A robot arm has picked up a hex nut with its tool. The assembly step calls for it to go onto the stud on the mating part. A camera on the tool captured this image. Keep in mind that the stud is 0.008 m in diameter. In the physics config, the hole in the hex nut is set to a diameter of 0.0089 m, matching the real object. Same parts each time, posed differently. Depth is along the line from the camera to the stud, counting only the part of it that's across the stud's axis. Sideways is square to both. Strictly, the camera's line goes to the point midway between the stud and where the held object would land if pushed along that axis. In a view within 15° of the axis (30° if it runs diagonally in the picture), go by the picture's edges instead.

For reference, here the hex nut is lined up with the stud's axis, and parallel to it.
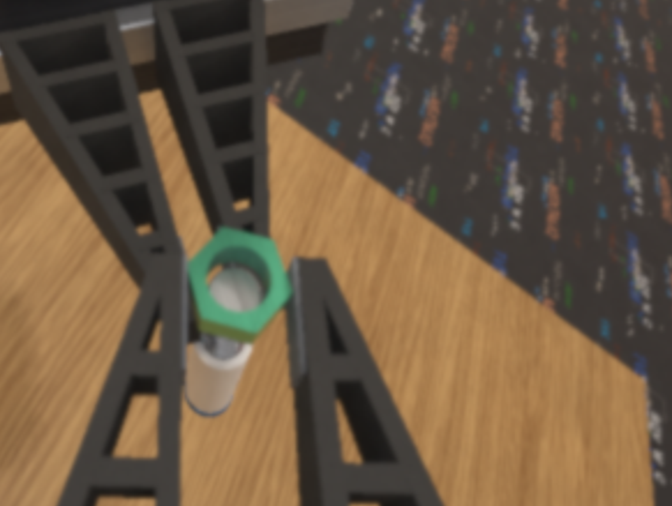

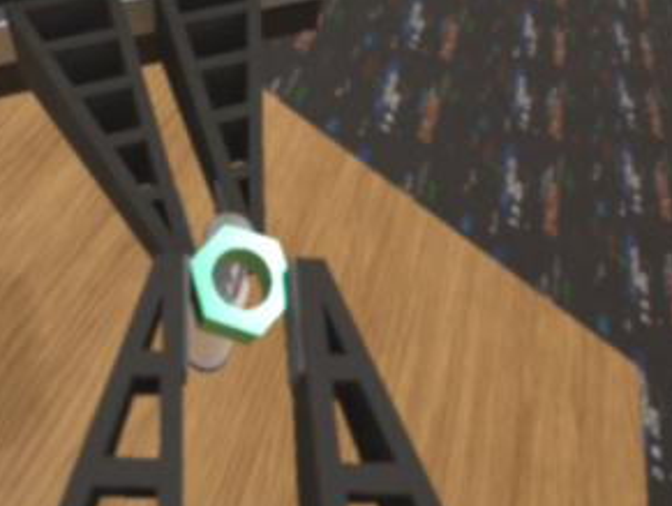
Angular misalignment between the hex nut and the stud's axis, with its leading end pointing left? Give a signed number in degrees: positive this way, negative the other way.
7.4

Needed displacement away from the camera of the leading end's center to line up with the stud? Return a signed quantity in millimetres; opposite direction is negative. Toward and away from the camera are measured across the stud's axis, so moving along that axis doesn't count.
9

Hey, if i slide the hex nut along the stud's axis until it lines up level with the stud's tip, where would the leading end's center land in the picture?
(230, 297)

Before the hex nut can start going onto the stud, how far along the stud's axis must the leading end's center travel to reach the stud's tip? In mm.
2 mm

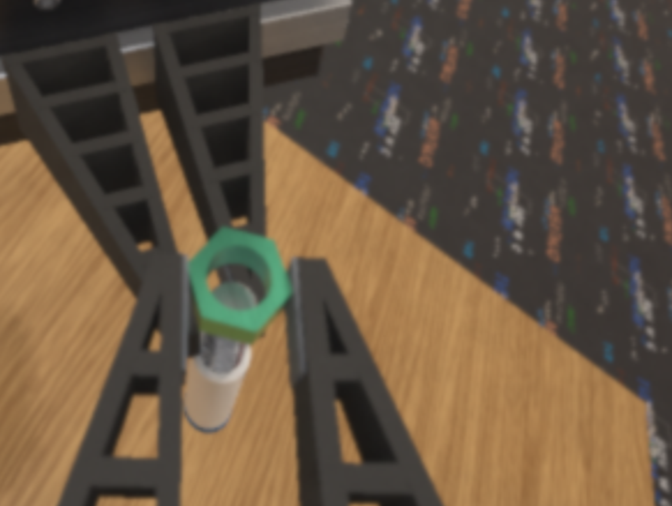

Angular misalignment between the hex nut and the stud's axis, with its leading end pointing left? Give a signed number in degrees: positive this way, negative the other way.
-0.1

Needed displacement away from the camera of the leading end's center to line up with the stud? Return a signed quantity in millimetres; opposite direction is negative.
0

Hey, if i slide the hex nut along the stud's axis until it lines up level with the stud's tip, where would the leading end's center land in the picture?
(231, 306)

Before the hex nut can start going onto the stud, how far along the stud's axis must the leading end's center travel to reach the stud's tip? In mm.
6 mm

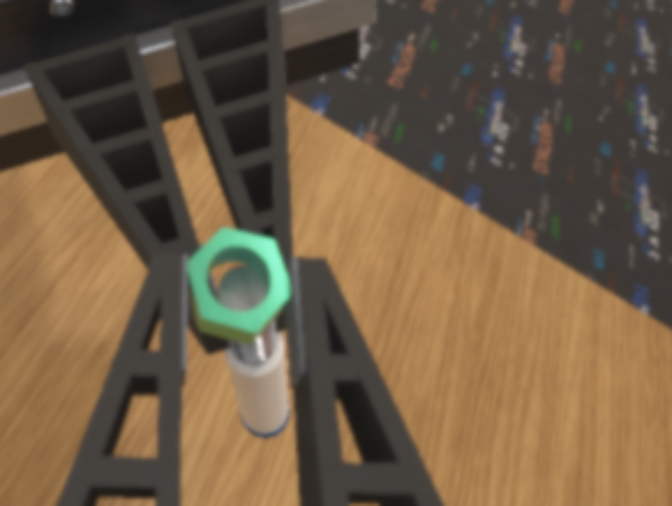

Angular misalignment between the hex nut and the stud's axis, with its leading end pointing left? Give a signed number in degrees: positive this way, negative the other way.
8.1

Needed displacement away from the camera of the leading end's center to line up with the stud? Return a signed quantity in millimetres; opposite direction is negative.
1

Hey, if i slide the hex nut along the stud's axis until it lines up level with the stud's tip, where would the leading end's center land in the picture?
(235, 296)

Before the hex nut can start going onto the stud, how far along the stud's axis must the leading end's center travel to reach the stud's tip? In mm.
1 mm

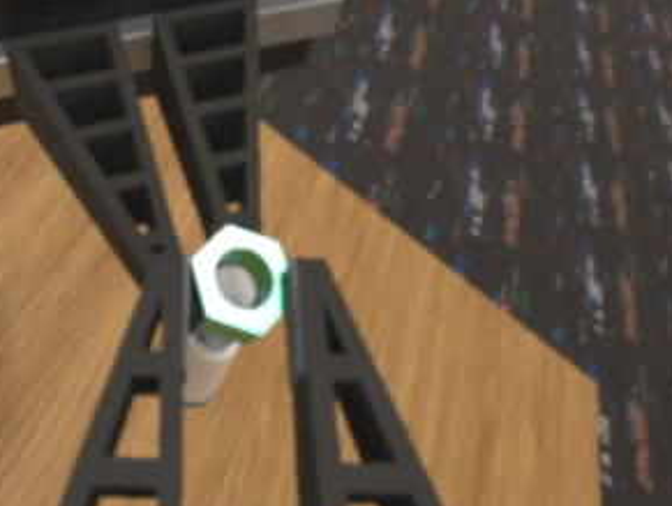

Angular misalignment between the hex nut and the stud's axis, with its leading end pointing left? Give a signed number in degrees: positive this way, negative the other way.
8.5

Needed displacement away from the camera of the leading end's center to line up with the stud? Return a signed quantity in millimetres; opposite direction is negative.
4

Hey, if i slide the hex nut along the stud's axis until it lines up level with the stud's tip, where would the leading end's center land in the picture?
(221, 312)

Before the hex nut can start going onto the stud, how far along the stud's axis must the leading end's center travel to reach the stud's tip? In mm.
10 mm

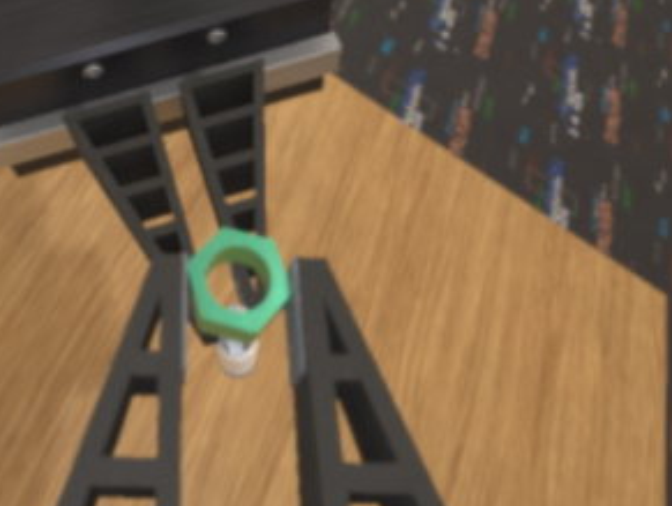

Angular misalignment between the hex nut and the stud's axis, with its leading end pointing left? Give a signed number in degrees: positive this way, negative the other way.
5.4

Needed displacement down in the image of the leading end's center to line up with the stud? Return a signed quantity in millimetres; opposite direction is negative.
-4

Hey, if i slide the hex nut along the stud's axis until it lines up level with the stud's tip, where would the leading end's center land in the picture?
(236, 342)

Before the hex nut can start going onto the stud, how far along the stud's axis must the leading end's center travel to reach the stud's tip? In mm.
Can't tell exactly when looking along the axis: about 44 to 63 mm. A side view would settle it.

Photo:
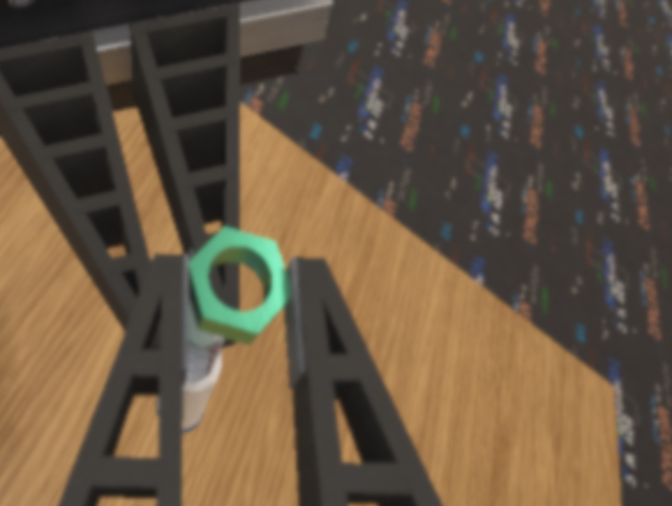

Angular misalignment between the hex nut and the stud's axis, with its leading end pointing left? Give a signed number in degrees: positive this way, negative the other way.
2.6

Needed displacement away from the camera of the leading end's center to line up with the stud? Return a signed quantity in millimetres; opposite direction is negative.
-4

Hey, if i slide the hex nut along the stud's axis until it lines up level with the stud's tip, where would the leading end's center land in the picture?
(229, 303)

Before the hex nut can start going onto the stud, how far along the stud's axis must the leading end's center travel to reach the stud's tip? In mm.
5 mm

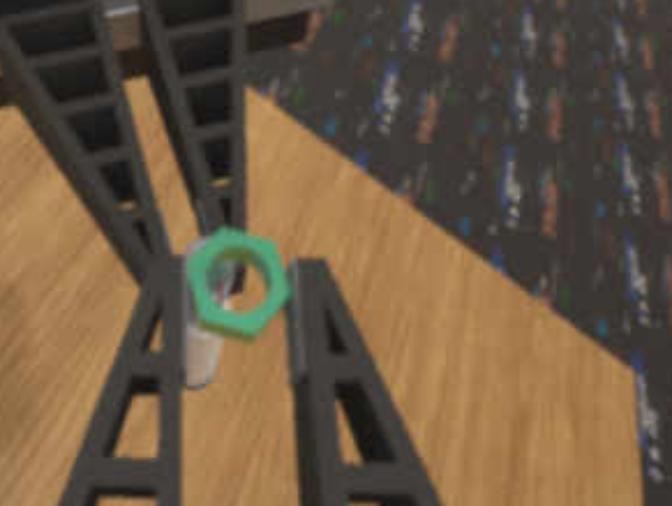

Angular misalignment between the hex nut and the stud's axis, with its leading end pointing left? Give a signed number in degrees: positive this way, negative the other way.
-0.7

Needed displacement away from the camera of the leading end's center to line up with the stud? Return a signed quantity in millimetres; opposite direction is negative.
5

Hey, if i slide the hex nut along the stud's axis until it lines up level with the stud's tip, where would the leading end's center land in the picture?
(233, 298)

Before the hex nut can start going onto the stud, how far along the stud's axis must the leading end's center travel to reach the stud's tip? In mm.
3 mm
